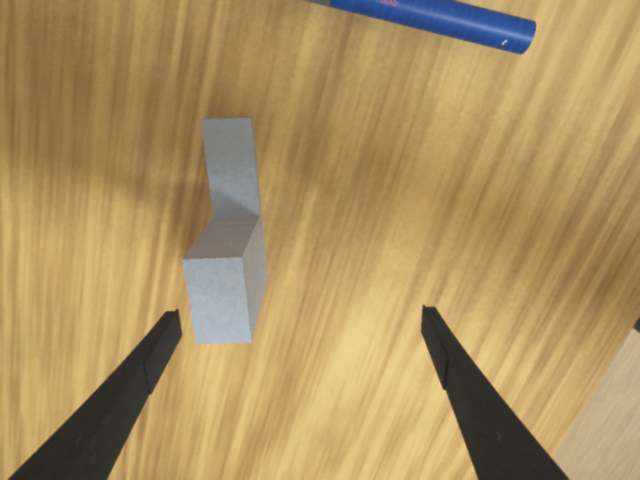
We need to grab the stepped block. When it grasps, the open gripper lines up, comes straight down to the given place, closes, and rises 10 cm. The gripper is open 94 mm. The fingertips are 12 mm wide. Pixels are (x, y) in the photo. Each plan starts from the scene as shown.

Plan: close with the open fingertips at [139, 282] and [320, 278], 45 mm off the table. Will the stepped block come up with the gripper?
Yes

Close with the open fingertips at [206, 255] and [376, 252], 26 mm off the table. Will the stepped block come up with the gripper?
Yes

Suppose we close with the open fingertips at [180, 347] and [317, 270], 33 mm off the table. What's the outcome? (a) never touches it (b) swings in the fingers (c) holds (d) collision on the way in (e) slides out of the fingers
e

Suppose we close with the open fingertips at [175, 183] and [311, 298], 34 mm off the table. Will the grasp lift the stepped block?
No.

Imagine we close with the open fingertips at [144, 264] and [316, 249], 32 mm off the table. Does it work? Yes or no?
Yes

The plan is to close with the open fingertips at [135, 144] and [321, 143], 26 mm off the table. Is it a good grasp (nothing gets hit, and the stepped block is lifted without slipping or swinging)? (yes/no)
no

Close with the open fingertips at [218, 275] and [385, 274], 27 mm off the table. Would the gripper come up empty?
Yes.

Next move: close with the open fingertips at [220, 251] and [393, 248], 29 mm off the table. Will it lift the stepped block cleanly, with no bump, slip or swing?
No.
